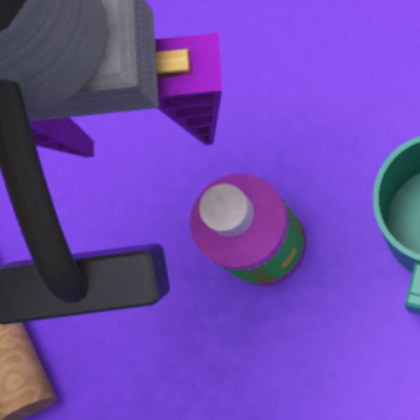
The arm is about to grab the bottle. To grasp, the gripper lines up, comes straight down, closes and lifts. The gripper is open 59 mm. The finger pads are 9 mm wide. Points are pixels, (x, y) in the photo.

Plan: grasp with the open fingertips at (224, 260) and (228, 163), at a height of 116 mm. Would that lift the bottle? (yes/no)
yes
